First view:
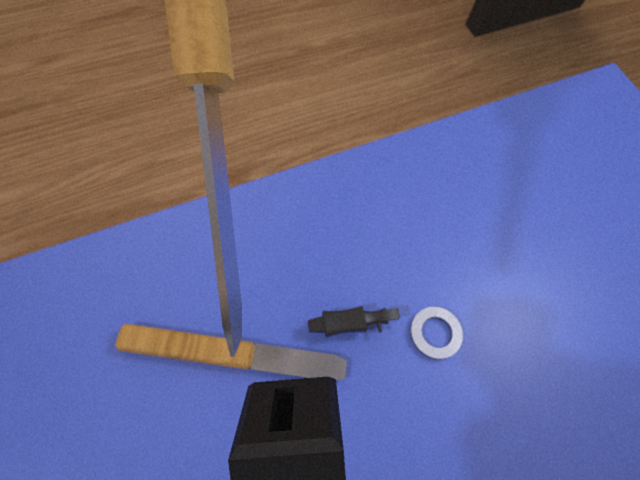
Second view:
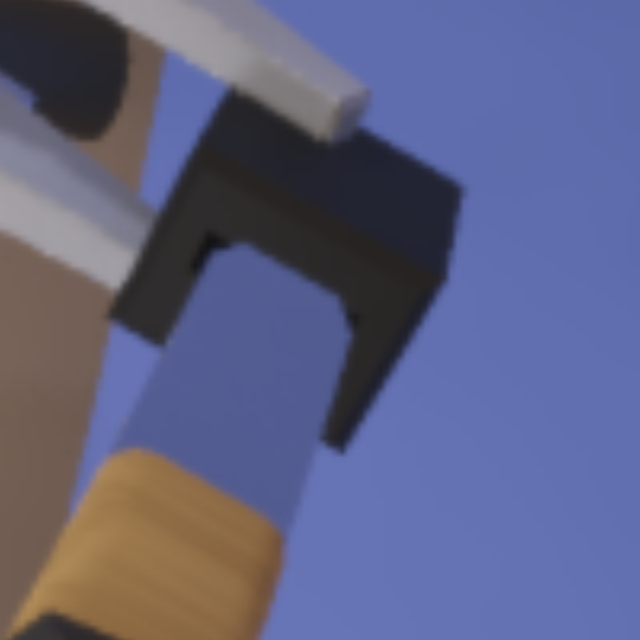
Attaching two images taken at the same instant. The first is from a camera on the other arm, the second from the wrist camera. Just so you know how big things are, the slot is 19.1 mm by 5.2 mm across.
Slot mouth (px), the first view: [282, 407]
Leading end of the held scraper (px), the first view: [236, 346]
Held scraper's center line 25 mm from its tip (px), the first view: [224, 240]
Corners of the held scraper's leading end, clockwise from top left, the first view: [238, 337], [241, 337], [234, 356], [230, 357]
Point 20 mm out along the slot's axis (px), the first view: [274, 327]
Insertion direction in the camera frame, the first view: [0.08, 0.98, 0.18]
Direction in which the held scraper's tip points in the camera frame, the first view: [0.07, 0.98, 0.18]
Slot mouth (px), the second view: [274, 293]
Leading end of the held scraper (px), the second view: [288, 273]
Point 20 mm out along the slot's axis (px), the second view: [245, 362]
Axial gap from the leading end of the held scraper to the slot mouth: 16.3 mm
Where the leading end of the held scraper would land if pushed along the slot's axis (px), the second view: [309, 222]
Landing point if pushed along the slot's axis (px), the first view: [244, 411]
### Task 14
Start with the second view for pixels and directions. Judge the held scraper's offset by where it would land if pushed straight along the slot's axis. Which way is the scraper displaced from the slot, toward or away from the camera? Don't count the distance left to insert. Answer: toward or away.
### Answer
toward
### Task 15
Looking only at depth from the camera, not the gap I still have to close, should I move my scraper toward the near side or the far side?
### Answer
Toward the far side.
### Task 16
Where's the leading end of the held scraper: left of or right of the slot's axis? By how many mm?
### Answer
0.6 mm right
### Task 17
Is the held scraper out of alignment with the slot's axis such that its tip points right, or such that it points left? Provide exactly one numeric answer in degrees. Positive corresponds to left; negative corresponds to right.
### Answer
0
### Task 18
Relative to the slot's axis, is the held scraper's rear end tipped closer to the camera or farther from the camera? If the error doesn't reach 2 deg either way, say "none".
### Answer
none
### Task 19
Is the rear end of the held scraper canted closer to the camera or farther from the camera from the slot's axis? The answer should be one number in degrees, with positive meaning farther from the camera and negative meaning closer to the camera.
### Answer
0
